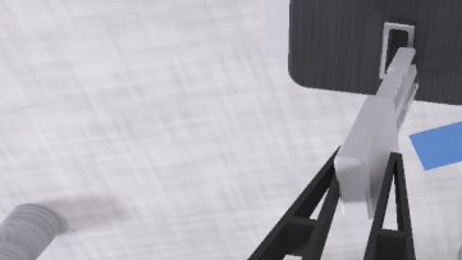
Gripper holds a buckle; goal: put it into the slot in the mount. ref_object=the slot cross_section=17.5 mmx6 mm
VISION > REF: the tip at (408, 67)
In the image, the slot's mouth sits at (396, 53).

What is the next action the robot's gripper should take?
Tilt the buckle's back end 9.8° right and 4.3° closer to the camera, pivoting on its tip. Roll it 9.7° clockwise, as seen from its back end. Shift the buckle 4.5 mm left and 3.1 mm closer to the camera. Then push it straight in.
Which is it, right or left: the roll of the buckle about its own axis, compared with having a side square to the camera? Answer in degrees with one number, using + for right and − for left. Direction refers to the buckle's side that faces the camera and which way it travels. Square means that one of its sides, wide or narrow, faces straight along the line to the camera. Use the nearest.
-23.3
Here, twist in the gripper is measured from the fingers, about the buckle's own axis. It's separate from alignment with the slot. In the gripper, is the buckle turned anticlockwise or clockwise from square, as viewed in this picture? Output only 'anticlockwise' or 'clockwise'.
anticlockwise
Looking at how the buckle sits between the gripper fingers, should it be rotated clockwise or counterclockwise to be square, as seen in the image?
Clockwise
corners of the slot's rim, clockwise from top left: (389, 28), (409, 30), (403, 78), (384, 75)
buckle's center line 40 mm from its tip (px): (365, 164)
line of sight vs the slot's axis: 34.1°
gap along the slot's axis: 1.8 mm
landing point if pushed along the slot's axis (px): (409, 64)
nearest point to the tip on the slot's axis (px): (395, 57)
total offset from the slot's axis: 5.5 mm
